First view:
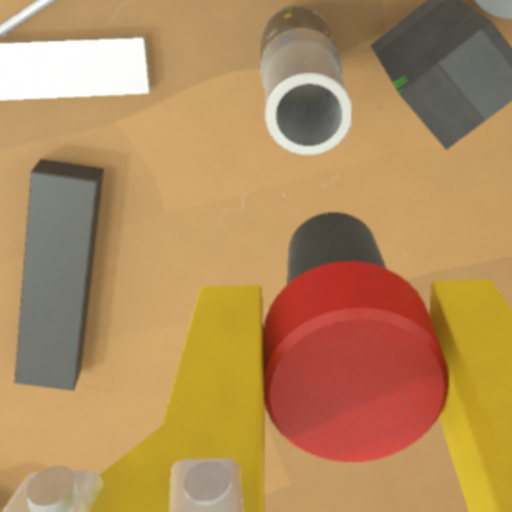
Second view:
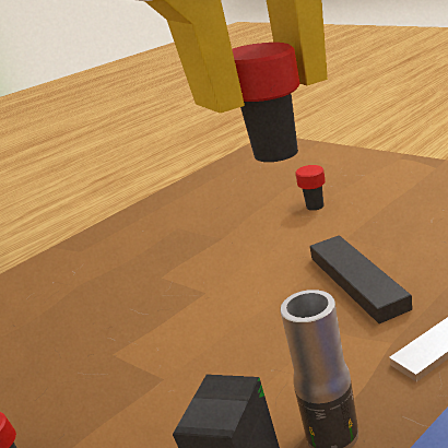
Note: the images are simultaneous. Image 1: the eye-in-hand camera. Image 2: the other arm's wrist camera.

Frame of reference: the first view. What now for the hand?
Move the held plug 1 mm closer to the camera. Then push it straight in.
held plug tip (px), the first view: [332, 251]
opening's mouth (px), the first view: [309, 115]
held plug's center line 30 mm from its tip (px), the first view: [352, 364]
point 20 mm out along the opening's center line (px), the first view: [313, 142]
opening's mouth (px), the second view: [307, 305]
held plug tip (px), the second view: [276, 153]
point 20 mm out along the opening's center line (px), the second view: [300, 266]
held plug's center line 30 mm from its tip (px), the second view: [259, 68]
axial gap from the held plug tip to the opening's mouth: 69 mm
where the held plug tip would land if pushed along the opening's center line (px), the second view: [305, 304]
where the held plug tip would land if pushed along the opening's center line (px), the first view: [309, 119]

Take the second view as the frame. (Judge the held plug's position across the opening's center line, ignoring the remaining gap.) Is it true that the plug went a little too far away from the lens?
Yes

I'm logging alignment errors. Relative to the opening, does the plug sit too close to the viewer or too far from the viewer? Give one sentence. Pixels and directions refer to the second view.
It sits too far from the viewer.
